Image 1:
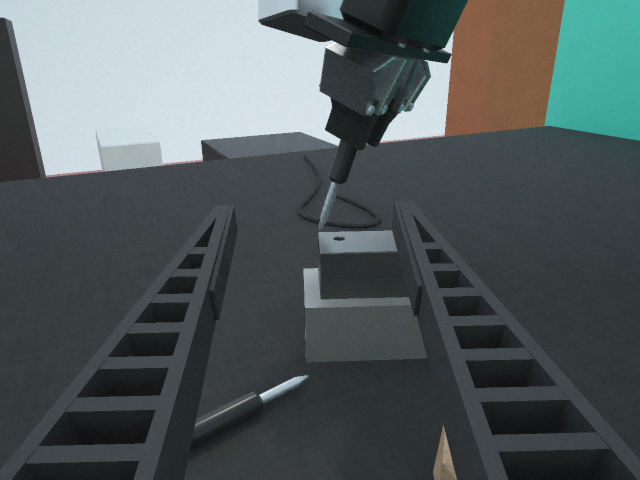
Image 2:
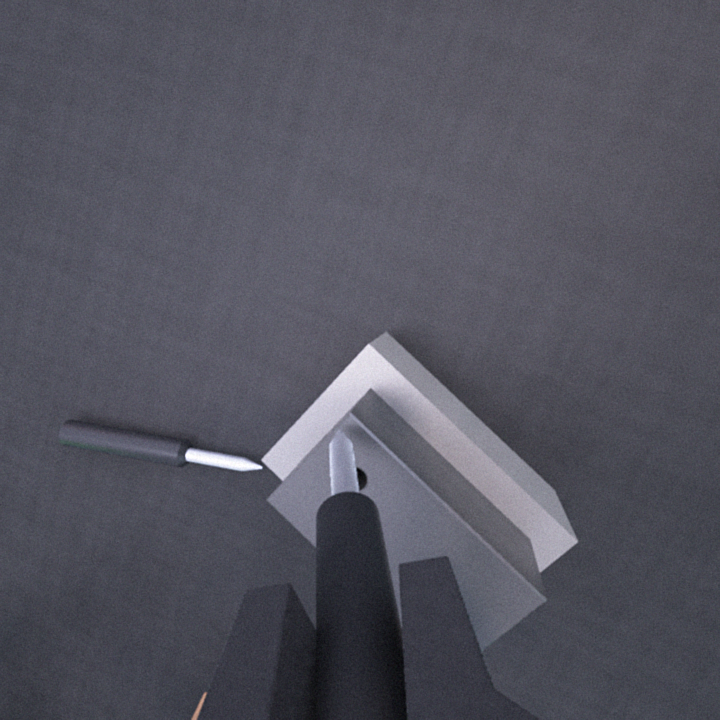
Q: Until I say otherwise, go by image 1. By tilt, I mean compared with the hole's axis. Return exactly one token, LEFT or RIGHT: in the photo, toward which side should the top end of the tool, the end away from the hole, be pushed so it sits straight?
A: LEFT
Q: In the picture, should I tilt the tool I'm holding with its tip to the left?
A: No
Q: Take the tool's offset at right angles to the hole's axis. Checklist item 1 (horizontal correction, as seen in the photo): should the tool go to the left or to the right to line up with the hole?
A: Right
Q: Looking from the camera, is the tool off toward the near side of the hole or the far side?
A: Far side
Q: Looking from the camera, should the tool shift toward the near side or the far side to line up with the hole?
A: Near side
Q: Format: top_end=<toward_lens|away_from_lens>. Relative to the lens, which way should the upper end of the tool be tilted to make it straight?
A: top_end=toward_lens
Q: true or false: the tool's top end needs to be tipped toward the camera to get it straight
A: true
